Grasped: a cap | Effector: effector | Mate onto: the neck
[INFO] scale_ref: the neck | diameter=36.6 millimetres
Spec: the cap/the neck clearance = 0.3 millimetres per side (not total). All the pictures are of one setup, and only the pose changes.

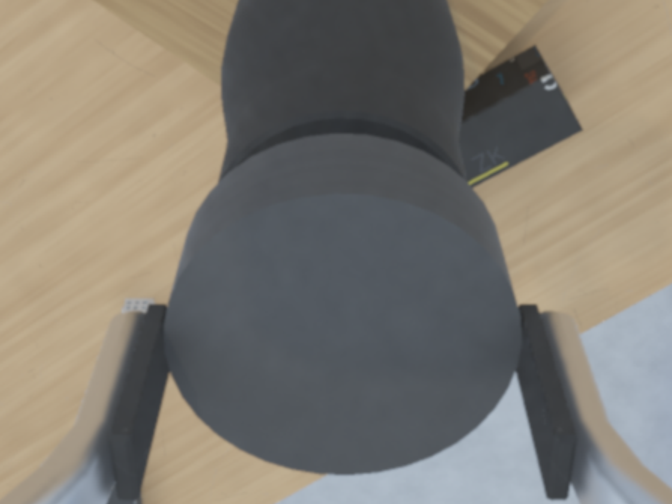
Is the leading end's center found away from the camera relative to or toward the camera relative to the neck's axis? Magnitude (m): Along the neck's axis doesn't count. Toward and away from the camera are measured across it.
0.0000 m
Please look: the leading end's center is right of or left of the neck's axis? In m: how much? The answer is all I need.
0.0000 m
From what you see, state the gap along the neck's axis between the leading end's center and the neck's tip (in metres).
0.0095 m

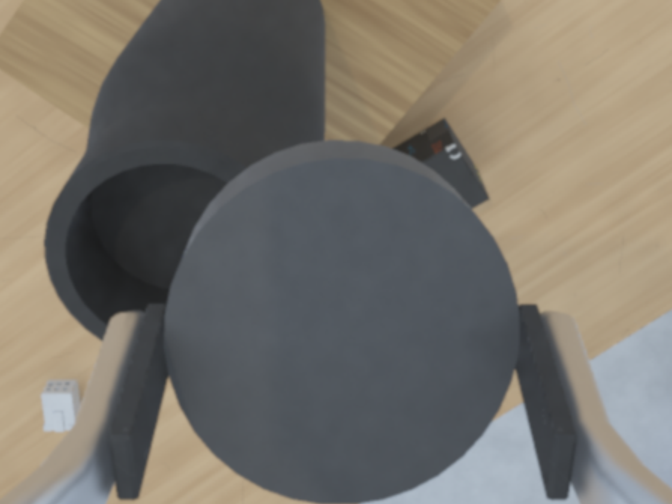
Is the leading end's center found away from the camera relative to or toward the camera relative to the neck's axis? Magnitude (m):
toward, 0.0066 m
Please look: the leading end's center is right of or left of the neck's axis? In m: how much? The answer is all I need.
right, 0.0237 m
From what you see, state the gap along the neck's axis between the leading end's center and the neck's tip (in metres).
0.0149 m
